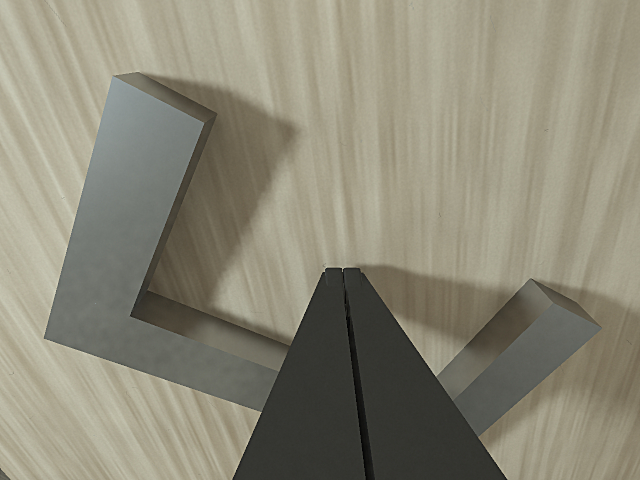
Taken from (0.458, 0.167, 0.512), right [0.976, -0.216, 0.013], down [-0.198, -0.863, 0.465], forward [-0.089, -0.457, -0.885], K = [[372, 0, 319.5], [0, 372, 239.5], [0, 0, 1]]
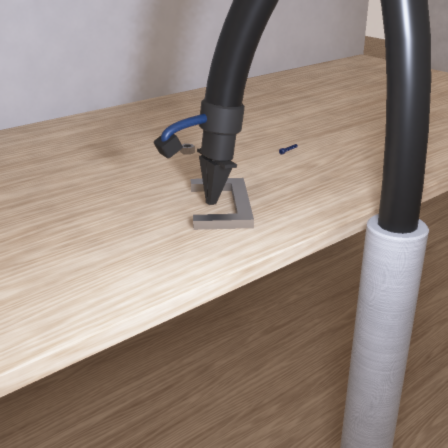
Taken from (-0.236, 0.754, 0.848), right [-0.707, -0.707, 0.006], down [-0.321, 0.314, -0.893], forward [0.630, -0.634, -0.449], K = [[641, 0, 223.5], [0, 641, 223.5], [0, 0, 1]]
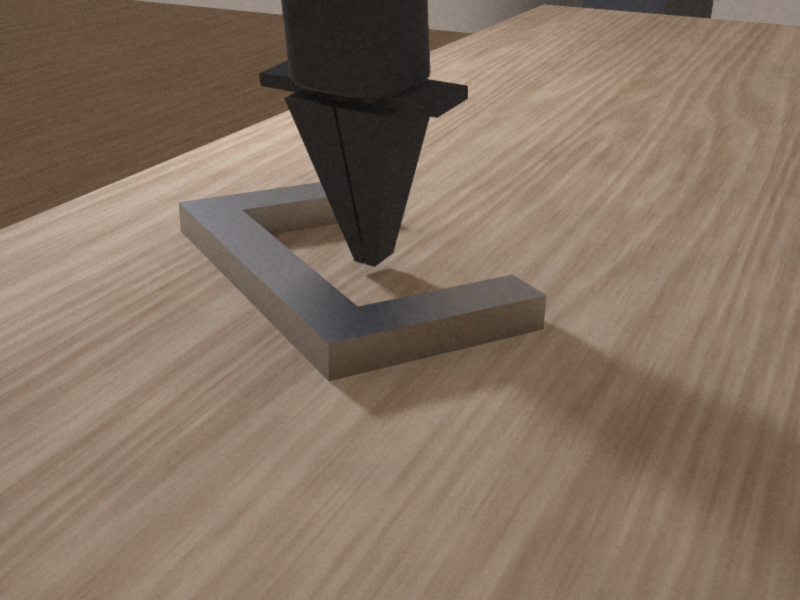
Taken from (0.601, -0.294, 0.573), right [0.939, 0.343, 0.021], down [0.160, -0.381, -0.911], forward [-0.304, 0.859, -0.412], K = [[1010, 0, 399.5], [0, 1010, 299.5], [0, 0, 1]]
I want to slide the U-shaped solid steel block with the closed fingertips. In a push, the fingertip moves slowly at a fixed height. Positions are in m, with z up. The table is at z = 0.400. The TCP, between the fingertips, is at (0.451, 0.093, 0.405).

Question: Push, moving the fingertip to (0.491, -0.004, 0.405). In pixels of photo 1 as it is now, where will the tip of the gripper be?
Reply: (467, 440)

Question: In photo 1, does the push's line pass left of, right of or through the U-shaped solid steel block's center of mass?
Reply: Right of it

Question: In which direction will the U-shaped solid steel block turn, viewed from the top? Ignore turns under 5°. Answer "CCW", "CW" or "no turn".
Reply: CW

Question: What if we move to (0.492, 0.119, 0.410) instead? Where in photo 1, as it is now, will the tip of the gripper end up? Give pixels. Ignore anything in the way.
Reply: (461, 194)
